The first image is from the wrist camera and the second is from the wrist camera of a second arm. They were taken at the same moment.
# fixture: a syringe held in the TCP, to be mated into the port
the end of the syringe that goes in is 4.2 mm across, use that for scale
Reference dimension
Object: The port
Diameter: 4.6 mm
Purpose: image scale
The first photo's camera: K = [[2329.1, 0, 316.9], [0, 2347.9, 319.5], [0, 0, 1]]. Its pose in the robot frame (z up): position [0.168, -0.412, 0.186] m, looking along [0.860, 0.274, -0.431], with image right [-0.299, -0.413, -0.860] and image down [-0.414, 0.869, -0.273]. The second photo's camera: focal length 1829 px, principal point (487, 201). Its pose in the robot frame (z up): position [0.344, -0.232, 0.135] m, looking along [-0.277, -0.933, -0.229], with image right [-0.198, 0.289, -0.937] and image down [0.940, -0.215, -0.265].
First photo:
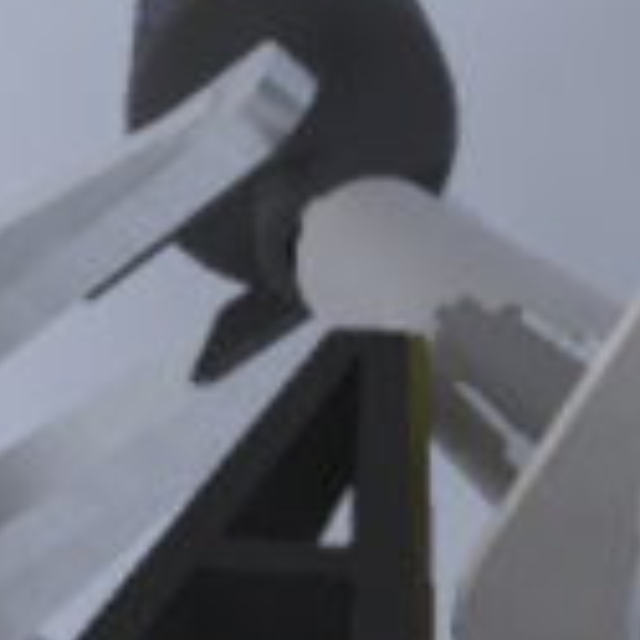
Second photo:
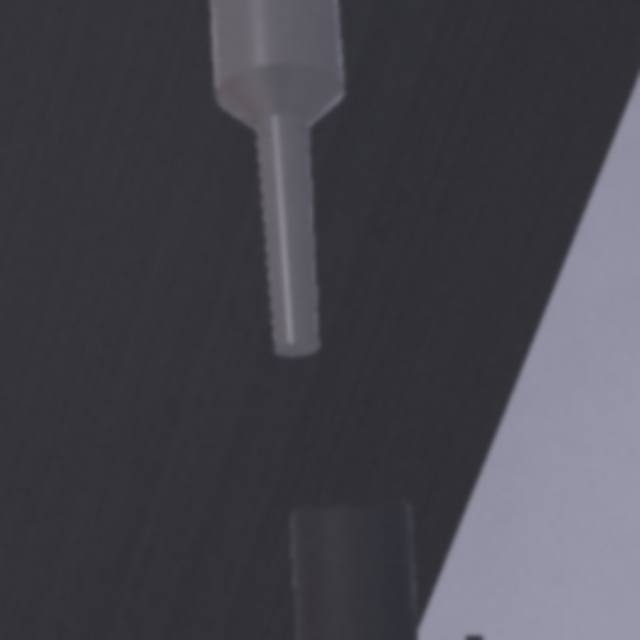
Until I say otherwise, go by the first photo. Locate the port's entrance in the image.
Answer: (313, 250)

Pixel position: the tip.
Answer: (325, 218)

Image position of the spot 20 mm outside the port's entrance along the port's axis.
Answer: (327, 334)

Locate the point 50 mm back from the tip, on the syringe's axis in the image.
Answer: (467, 331)

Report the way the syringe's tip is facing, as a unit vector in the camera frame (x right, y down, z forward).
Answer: [-0.15, -0.16, 0.98]

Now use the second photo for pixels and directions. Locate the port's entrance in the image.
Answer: (350, 505)

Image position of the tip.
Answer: (296, 349)

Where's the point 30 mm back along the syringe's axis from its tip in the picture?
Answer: (274, 10)

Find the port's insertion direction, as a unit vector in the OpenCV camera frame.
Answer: [0.07, 0.98, -0.20]

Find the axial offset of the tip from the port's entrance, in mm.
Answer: 12.5 mm

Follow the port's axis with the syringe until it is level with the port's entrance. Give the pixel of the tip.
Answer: (304, 511)

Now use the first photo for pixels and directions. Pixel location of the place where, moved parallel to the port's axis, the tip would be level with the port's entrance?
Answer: (316, 173)

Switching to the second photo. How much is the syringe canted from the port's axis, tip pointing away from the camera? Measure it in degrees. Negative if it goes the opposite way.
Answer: -10.9

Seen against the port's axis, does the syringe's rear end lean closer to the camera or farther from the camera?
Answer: Farther

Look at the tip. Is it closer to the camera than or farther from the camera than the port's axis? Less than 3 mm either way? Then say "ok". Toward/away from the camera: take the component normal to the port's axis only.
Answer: Farther

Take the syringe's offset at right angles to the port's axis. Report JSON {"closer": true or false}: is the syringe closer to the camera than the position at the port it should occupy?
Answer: {"closer": false}

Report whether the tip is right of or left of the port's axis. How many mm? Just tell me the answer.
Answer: Left, 3.5 mm

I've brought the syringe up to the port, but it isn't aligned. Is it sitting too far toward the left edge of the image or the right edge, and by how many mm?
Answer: The left edge, 3.5 mm

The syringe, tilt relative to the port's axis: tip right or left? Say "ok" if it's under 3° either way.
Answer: ok

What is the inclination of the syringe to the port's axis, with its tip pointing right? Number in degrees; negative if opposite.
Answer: 1.2

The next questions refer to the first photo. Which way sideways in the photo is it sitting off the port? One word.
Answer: right

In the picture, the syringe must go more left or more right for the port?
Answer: More left

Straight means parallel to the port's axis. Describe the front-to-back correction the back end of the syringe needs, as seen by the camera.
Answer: Leaning away from the camera

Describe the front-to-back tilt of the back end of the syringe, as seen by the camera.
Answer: Leaning toward the camera
